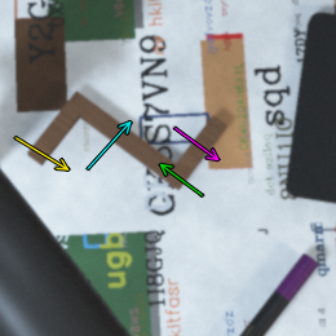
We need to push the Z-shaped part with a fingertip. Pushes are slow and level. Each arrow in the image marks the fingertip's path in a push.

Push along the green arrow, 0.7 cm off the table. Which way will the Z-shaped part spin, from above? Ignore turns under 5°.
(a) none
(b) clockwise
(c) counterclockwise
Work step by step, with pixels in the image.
The push goes from (202, 195) to (160, 164).
In the image, it goes mostly left.
The center of mass is at (127, 140).
The push's line passes through the center of mass.
Pushing left, through the center of mass, slides it with almost no turn.
Answer: a
